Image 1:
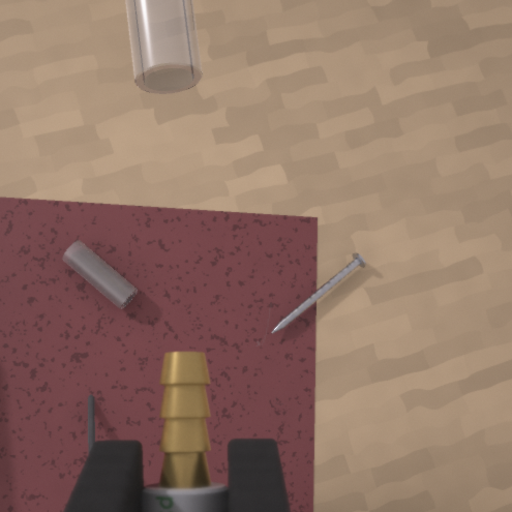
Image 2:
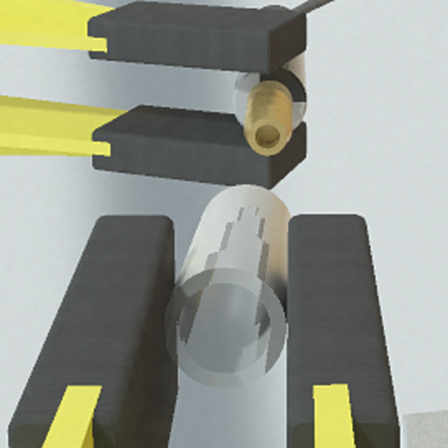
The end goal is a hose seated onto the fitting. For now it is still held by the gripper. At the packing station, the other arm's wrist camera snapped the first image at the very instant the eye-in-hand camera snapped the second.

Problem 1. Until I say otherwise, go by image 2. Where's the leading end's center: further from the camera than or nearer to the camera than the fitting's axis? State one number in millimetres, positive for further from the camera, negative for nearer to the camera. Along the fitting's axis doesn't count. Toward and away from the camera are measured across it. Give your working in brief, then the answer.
Image 2: leading end at x=246, y=230, fitting at x=267, y=136
Image 1: leading end at x=168, y=79, fitting at x=184, y=353
Let g be the gap along the axis, d the offset away from image 2's camera, and s the offset to the right in image 2
s ≈ -2.1 mm
In image 2 it looks 13.9 mm out along the axis: 0.3 g + 0.95 d + 0.02 s = 13.9
In image 1 it looks 55.5 mm out along the axis: 1.0 g + 0.01 d - 0.07 s = 55.5
Solving: g = 55.4 mm, d = -2.8 mm
Answer: -2.8

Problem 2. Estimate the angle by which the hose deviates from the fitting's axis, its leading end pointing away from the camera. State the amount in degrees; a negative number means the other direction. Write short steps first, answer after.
If it were straight, the hose would be seen about 22° from end-on
It's seen about 16° from end-on
Its rear end leans 22 - 16 = 6° nearer to the camera, so its leading end points further from the camera
Answer: +6

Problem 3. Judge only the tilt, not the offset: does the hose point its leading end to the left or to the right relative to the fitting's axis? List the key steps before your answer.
Leading end at x=246, y=230
30 mm back along its center line: x=231, y=297
If it were straight, that would be at x=237, y=324
The difference has a component of 7.8 px to the left
At about 8.27 px/mm, that's 7.8 / 8.27 = 0.9 mm
Its rear end leans asin(0.9 / 30) = 2° that way, so its leading end points to the right
Answer: Right

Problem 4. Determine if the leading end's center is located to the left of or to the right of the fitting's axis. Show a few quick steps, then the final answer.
Leading end at x=246, y=230, fitting at x=267, y=136
Gap along the axis ≈ 55.6 mm
Pushed straight on, it lands at x=258, y=122
Its miss has a component of 10.6 px to the left
Scale that way ≈ 5.09 px/mm
Offset = 10.6 / 5.09 = 2.1 mm
Answer: Left
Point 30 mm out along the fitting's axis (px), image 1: x=184, y=203
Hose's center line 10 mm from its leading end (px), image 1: x=163, y=34
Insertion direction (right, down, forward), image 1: [0.01, 0.99, -0.15]
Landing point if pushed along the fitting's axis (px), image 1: x=168, y=352
